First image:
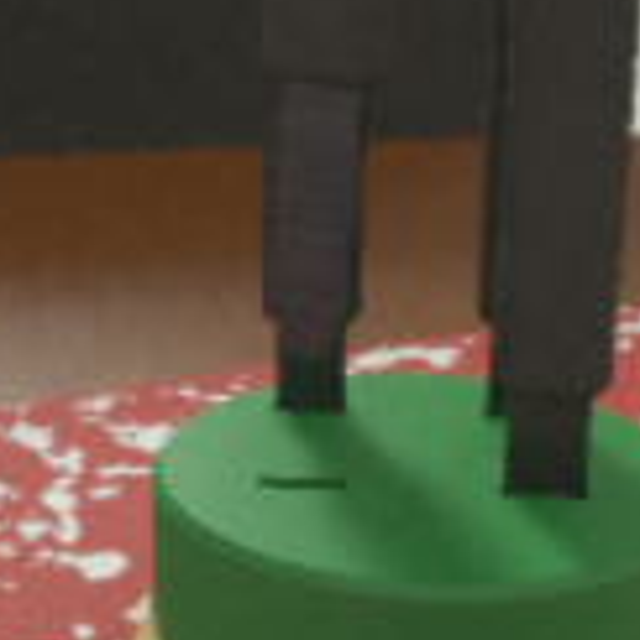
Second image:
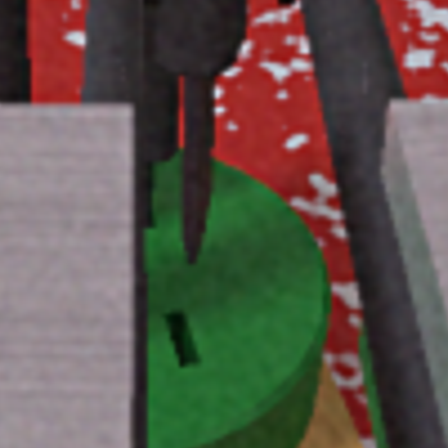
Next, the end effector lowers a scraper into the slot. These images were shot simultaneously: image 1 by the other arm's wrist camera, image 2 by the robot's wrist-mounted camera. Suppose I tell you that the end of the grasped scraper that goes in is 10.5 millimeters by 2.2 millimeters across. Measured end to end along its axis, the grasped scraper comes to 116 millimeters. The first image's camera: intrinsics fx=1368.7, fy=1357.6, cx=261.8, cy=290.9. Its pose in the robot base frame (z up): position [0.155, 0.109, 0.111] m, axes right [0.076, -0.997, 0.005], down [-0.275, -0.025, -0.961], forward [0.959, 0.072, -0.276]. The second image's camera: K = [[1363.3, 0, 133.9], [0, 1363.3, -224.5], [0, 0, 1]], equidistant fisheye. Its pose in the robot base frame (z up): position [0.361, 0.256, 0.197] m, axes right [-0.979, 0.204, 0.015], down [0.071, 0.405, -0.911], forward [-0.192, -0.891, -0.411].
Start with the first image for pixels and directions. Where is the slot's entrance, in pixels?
(301, 483)

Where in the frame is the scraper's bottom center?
(304, 355)

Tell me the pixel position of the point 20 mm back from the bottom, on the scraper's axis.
(316, 202)

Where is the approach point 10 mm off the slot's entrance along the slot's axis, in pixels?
(302, 413)

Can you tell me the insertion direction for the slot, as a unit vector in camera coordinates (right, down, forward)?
[0.00, 0.96, 0.28]

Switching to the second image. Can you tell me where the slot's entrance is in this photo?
(182, 338)

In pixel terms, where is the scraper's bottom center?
(195, 252)

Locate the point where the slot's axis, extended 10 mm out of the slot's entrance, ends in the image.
(184, 294)

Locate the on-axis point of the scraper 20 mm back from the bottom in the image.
(198, 144)

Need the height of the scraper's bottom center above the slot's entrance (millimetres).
18.5 mm

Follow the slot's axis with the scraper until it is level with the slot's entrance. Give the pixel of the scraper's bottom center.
(190, 335)

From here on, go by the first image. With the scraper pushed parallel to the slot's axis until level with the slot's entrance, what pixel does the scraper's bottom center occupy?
(303, 487)

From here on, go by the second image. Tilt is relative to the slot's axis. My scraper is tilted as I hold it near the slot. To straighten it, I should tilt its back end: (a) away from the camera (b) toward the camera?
b

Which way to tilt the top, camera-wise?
Toward the camera.

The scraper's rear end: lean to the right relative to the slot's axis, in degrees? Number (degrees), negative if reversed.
-1

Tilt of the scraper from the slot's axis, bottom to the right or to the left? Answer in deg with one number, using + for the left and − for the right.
-1

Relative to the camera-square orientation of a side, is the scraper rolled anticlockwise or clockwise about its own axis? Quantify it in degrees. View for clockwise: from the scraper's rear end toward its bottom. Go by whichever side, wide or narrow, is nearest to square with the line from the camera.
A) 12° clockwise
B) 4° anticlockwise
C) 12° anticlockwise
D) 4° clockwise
A

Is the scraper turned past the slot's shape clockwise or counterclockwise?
clockwise

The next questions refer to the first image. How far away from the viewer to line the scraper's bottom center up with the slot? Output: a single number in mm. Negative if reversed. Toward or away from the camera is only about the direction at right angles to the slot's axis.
1.4

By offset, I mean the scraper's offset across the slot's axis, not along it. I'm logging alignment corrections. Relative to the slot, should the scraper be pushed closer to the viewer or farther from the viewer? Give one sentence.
It should be pushed farther from the viewer.

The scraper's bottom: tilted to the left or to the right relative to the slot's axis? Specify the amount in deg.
left, 3°

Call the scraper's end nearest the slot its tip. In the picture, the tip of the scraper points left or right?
left
